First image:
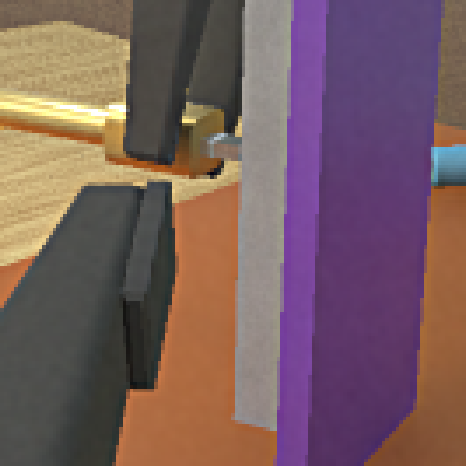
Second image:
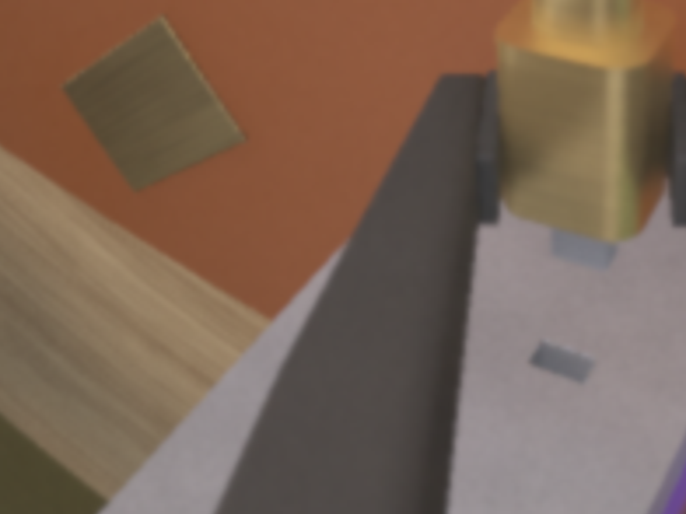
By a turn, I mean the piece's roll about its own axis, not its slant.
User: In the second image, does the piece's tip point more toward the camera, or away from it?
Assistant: away
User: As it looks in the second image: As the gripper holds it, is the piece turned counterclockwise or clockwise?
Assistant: clockwise
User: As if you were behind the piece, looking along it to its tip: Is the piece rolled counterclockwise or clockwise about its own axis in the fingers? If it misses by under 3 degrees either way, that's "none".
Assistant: clockwise
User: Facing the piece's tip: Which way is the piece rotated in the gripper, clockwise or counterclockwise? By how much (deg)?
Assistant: counterclockwise, 22 degrees
